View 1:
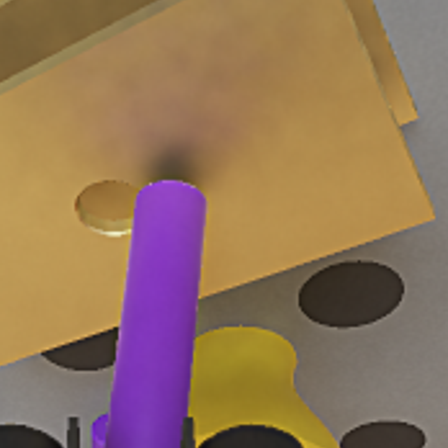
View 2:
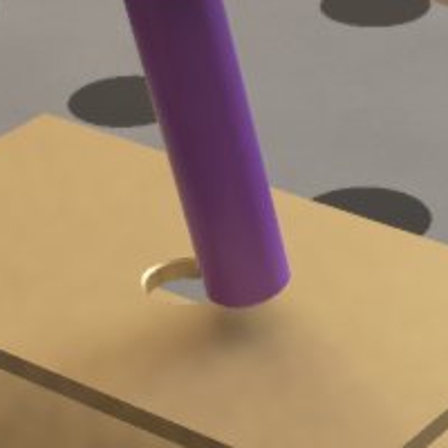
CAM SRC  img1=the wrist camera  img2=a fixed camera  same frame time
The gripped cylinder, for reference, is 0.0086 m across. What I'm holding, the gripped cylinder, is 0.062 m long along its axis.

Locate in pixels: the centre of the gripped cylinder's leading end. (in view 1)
(171, 199)

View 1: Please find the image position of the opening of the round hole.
(112, 208)

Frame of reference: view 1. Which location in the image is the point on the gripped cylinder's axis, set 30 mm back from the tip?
(146, 428)

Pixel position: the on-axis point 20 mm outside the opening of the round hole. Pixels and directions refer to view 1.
(102, 334)

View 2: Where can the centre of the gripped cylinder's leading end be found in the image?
(249, 287)

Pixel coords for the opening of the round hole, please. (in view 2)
(187, 280)

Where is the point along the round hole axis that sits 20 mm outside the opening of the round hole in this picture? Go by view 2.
(177, 98)

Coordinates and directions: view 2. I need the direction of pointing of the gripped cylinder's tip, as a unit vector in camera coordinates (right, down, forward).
[0.23, 0.79, 0.57]

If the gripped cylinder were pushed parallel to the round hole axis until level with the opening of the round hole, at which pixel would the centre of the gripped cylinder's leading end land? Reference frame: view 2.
(250, 306)

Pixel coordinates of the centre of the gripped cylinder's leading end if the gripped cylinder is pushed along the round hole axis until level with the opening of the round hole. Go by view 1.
(172, 186)

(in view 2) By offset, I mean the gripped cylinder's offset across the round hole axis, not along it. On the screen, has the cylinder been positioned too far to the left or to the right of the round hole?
It has been positioned too far to the right.

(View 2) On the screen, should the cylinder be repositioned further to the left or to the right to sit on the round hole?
It should be repositioned further to the left.

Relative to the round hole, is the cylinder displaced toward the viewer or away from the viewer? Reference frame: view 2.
Toward the viewer

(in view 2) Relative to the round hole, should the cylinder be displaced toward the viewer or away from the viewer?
Away from the viewer

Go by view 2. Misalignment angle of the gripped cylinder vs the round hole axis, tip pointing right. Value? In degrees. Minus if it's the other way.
11

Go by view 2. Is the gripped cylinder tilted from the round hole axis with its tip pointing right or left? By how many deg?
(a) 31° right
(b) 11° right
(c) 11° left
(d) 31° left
b

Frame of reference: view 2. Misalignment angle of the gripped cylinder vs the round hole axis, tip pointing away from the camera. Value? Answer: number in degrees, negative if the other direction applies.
0

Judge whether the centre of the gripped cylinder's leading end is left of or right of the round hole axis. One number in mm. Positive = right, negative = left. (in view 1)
7

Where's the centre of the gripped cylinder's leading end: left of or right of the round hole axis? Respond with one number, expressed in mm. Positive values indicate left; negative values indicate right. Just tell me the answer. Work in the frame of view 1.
-7

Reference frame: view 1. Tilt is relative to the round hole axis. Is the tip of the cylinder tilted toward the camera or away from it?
toward
